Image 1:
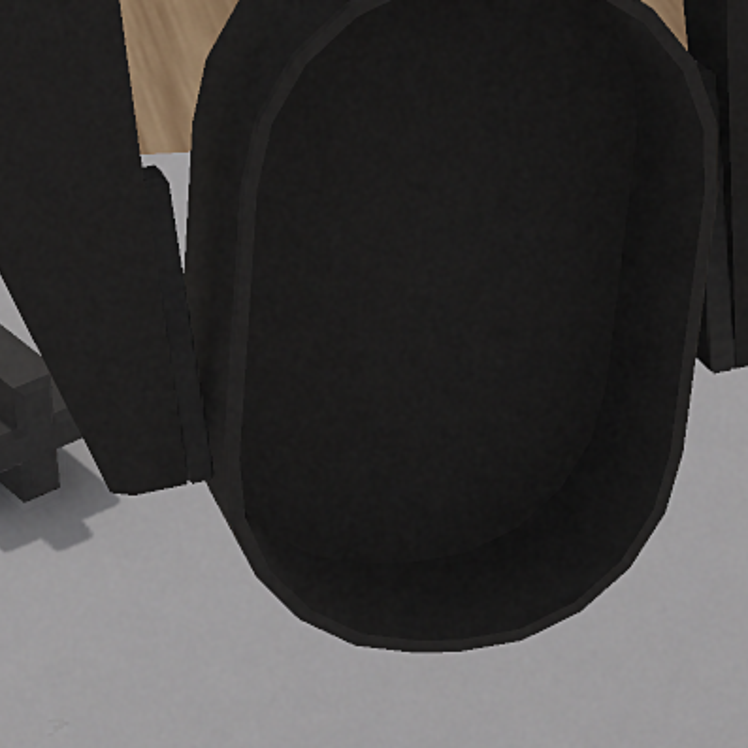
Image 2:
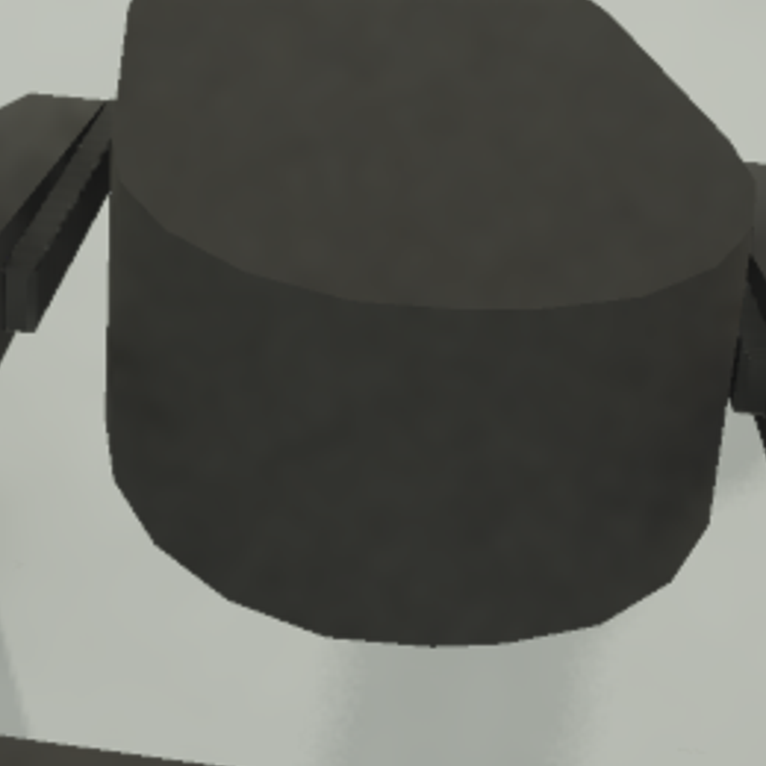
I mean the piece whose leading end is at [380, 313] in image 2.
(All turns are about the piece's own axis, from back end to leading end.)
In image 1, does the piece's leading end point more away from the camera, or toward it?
toward

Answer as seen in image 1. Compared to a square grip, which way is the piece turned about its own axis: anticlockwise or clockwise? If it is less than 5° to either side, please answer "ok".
clockwise

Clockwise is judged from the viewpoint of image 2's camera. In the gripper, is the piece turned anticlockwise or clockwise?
anticlockwise

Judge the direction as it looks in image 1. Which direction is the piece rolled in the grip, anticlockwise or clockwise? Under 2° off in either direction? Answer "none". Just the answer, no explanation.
clockwise

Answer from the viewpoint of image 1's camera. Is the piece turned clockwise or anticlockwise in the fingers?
clockwise
